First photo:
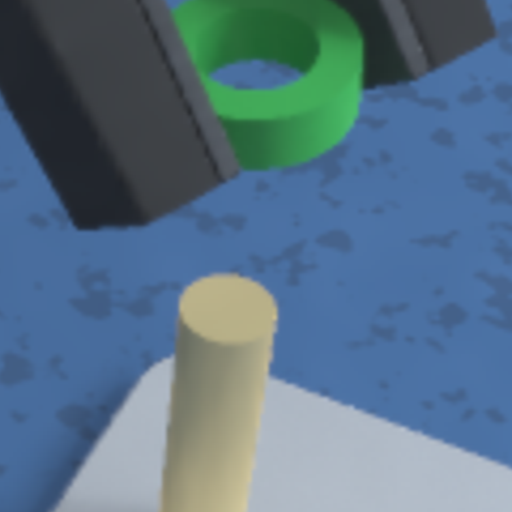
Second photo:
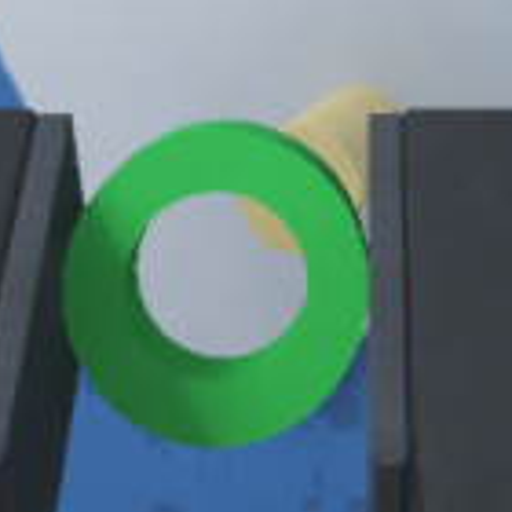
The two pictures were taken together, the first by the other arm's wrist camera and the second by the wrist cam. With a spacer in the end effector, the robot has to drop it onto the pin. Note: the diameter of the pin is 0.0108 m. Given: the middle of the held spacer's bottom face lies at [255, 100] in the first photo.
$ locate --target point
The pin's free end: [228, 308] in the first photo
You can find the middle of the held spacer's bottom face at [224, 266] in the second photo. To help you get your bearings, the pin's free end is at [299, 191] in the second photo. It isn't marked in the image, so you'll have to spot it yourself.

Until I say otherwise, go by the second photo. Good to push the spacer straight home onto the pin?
No. Tilt the spacer's back end 6° left, pivoting on its leading end. Shift the spacer 1.1 mm right and 1.1 mm up in the image. Then guide it straight on.
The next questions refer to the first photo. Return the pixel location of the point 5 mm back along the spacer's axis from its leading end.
[255, 63]
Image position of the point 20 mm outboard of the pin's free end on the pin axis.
[245, 172]
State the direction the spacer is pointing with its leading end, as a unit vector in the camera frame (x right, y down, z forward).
[0.11, 0.66, 0.74]
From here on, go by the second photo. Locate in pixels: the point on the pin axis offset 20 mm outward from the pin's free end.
[259, 230]
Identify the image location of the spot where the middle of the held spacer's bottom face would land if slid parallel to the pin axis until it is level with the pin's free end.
[287, 204]
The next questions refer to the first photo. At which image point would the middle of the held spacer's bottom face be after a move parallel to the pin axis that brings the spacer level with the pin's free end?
[229, 299]
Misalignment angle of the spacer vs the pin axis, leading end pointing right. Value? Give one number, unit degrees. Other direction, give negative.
5
